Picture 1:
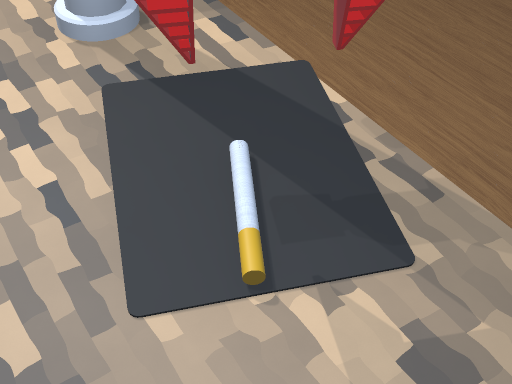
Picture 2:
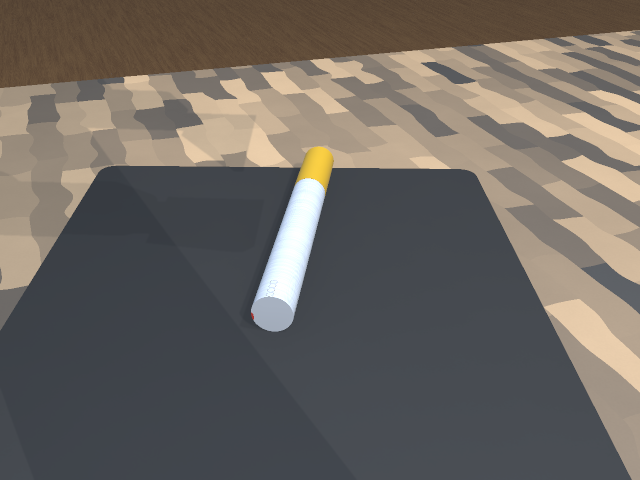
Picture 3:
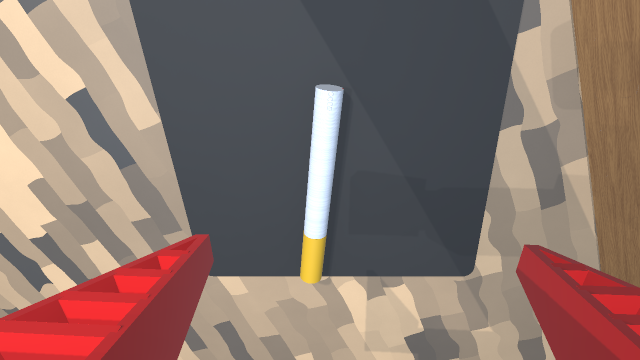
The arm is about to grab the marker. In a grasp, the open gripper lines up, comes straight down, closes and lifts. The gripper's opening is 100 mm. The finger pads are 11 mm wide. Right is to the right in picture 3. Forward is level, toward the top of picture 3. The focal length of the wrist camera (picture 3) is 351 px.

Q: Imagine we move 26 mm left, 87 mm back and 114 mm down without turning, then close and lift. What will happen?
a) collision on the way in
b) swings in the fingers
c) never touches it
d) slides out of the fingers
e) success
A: e

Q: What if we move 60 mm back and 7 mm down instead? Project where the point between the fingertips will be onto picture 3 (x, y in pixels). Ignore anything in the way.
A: [353, 355]

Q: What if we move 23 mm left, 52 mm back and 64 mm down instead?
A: [309, 252]

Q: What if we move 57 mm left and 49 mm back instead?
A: [212, 344]

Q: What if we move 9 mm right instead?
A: [388, 254]

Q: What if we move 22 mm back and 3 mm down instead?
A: [358, 296]

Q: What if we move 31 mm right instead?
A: [458, 256]
